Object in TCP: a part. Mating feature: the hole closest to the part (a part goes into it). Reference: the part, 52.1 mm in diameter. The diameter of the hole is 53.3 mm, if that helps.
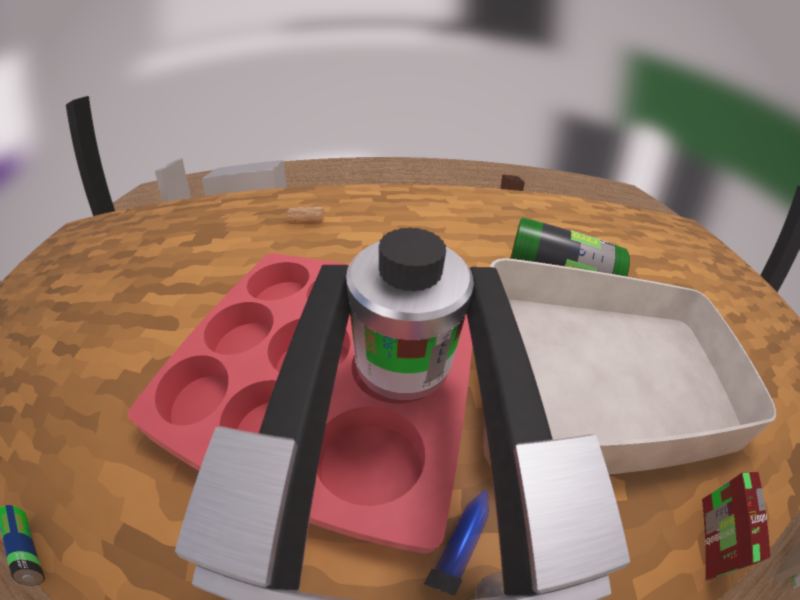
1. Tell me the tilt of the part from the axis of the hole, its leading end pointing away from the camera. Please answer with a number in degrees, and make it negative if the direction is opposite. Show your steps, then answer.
If it were straight, the part would be seen about 40° from end-on
It's seen about 35° from end-on
Its rear end leans 40 - 35 = 5° toward the camera, so its leading end points away from the camera
So: 5
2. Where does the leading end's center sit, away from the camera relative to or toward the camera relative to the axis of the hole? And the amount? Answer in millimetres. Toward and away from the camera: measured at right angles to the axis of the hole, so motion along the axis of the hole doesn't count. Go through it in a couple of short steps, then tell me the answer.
Leading end at (403, 360), hole at (397, 364)
Gap along the axis ≈ 9.1 mm
Pushed straight in, it lands at (402, 370)
Its miss has a component of 5.4 px toward the camera
Scale that way ≈ 1.35 px/mm
Offset = 5.4 / 1.35 = 4.0 mm
So: 4.0 mm toward
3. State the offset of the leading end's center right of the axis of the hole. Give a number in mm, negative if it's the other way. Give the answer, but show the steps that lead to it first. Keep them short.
Leading end at (403, 360), hole at (397, 364)
Gap along the axis ≈ 9.1 mm
Pushed straight in, it lands at (402, 370)
Its miss has a component of 5.6 px right
Scale that way ≈ 1.75 px/mm
Offset = 5.6 / 1.75 = 3.2 mm
So: 3.2
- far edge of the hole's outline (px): (398, 332)
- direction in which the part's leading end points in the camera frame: [-0.05, 0.73, 0.68]
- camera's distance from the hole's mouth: 18.4 cm
